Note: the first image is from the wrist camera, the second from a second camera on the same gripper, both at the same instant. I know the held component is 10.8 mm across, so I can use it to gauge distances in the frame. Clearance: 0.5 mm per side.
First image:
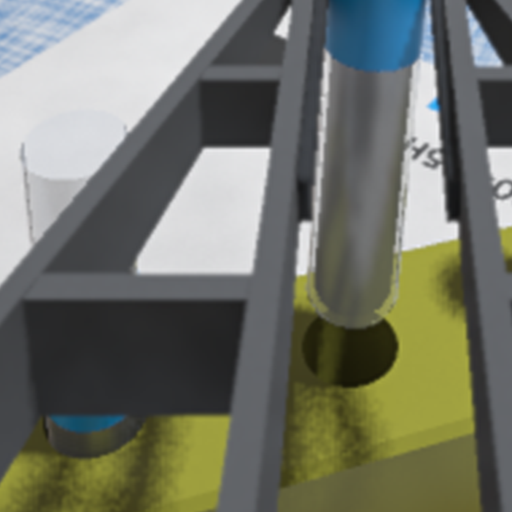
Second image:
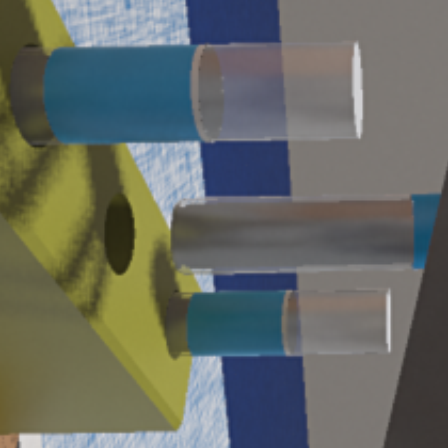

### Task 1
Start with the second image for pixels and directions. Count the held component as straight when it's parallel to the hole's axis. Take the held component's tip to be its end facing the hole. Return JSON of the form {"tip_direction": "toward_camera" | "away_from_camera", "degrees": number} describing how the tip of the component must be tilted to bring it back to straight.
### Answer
{"tip_direction": "away_from_camera", "degrees": 6}
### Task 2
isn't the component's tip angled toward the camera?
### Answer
yes
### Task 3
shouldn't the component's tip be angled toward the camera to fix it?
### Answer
no
